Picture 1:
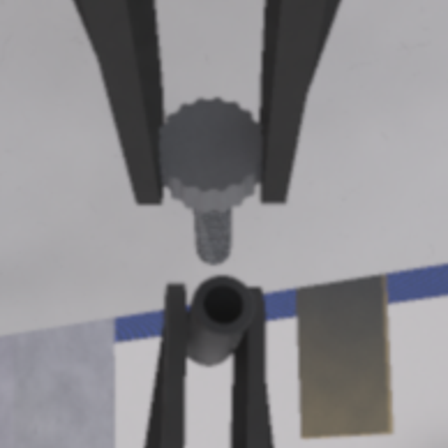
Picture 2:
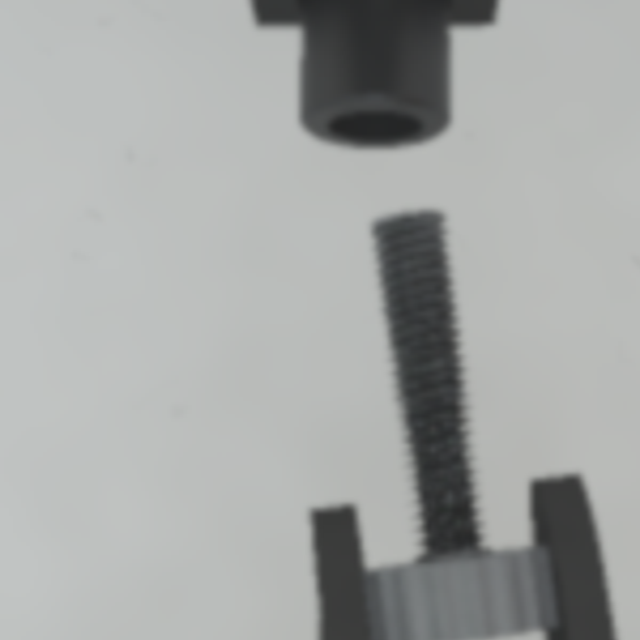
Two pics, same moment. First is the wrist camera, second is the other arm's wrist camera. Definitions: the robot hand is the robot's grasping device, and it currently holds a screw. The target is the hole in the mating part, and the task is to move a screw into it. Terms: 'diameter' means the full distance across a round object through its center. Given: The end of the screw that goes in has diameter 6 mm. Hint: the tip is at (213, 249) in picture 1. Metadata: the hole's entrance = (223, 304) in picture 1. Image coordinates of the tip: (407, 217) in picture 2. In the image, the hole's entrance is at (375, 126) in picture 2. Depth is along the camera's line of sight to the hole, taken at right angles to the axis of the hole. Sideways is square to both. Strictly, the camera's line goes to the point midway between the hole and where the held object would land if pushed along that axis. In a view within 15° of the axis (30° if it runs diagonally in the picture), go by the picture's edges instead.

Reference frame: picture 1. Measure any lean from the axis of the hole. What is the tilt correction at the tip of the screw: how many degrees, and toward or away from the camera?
3.1° away from the camera

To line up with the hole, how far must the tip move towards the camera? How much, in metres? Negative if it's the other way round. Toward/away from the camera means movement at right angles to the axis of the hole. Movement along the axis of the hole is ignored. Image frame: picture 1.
0.007

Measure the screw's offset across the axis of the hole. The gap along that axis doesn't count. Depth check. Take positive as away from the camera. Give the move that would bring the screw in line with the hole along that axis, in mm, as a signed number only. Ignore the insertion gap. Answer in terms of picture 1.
-7

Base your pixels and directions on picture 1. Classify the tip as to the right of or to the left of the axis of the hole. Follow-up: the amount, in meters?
Left, 0.005 m

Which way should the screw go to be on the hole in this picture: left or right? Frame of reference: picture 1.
right

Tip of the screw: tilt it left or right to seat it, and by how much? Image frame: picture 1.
Left by 9.1°

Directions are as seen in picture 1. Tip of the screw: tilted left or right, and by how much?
Right by 9.1°
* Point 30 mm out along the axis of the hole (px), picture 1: (252, 241)
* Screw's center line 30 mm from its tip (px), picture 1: (211, 148)
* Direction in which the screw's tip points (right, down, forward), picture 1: [0.01, 0.30, 0.95]
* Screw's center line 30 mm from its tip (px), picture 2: (462, 618)
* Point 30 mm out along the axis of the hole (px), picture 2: (375, 552)
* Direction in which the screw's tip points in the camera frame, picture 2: [-0.13, -0.99, 0.10]
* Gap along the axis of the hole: 0.004 m
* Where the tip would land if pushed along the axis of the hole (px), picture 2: (407, 162)
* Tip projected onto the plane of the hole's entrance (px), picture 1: (210, 258)

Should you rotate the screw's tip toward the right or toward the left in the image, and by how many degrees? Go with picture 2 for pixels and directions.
Toward the right, 7.5°

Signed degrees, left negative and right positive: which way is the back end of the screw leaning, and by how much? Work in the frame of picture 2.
+7.5°
